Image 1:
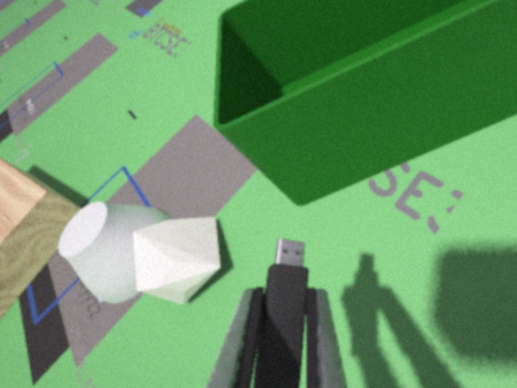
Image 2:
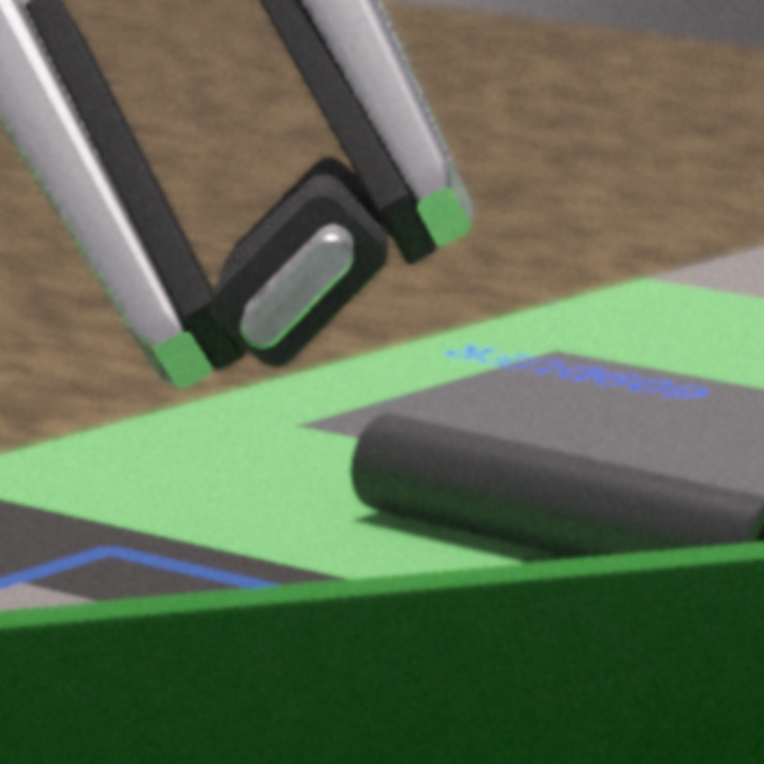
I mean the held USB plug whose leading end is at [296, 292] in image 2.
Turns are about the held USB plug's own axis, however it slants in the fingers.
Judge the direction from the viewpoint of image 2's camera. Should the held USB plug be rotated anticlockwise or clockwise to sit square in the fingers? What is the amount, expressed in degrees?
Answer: Clockwise, 17°
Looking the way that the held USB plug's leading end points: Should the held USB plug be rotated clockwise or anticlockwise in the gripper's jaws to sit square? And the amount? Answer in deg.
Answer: Anticlockwise, 17°
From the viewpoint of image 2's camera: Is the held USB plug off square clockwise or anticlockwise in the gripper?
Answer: Anticlockwise
